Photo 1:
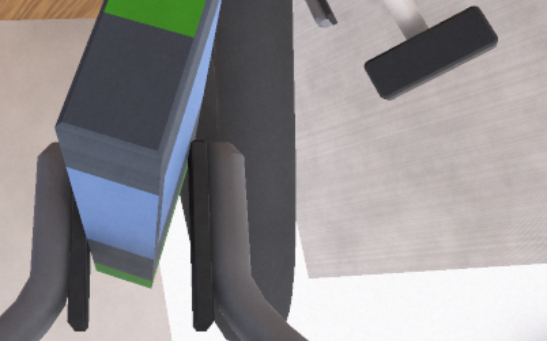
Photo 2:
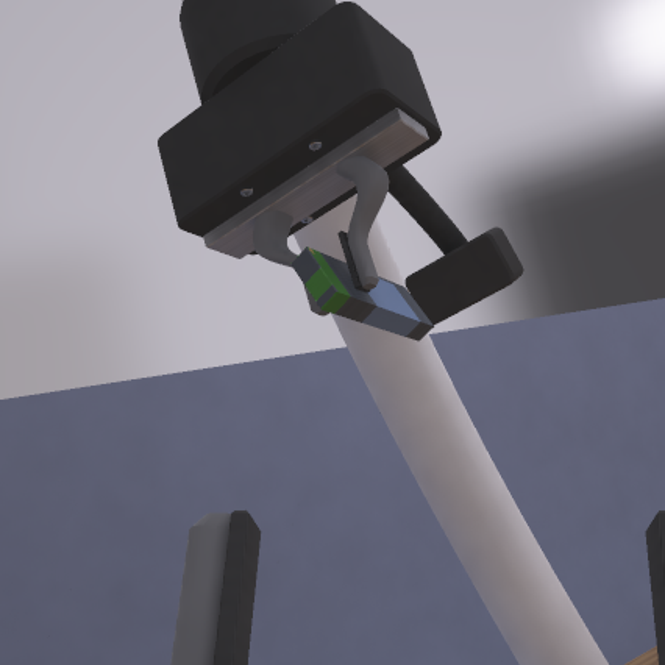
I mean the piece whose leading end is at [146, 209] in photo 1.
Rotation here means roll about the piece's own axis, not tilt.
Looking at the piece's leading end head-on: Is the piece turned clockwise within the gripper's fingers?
No
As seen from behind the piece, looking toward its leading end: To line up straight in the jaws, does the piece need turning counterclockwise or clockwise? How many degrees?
18 degrees counterclockwise
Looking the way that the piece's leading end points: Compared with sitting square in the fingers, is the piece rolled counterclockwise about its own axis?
No
